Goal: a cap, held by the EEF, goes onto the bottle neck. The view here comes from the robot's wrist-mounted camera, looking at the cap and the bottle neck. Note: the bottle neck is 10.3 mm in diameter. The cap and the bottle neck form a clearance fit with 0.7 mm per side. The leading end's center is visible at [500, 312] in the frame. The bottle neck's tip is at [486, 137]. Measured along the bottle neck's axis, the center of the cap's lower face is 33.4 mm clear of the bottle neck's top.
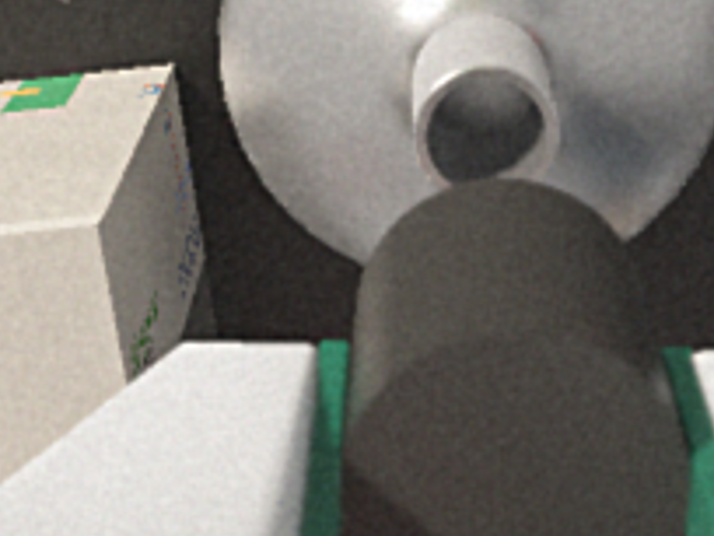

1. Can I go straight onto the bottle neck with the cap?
Yes. It's lined up and straight, so push it straight on.
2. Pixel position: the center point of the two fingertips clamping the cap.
[504, 382]
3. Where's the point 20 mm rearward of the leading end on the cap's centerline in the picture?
[513, 480]
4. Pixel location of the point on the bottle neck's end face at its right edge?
[559, 129]
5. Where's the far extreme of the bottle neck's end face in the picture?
[493, 206]
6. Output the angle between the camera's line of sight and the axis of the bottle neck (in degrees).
16.7°
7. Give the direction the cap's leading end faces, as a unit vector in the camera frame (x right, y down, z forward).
[0.00, -0.40, 0.92]
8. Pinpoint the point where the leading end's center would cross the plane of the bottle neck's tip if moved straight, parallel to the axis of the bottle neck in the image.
[482, 134]
